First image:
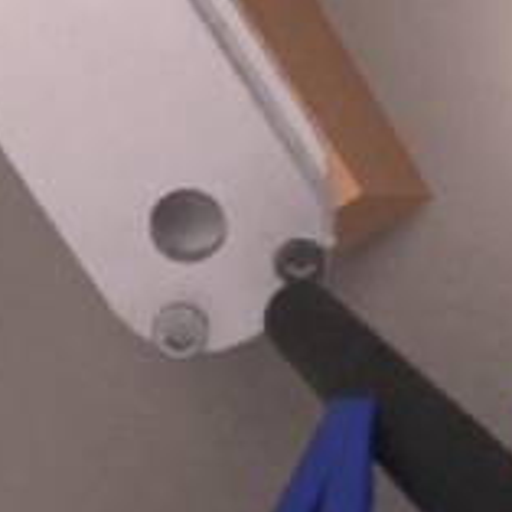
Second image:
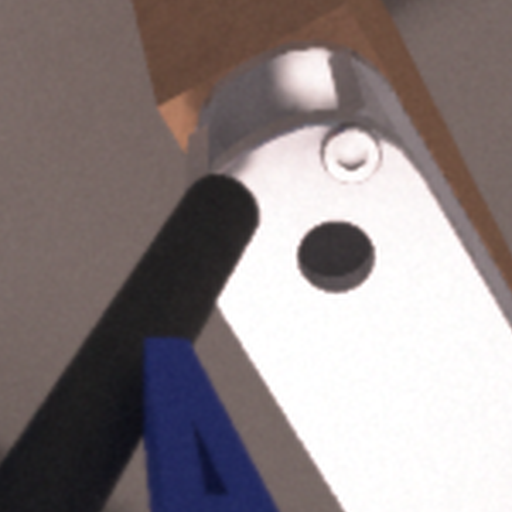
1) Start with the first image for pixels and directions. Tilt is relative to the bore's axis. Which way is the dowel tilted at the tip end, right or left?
Left

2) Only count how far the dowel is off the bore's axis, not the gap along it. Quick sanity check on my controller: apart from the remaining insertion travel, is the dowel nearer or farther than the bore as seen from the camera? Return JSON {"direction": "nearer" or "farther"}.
{"direction": "farther"}

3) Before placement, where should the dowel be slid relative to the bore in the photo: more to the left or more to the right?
It should be slid more to the left.

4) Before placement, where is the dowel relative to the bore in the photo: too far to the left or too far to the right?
It's too far to the right.

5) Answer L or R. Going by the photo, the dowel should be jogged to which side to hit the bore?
L

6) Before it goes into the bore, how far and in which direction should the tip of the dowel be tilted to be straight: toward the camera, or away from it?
7° toward the camera
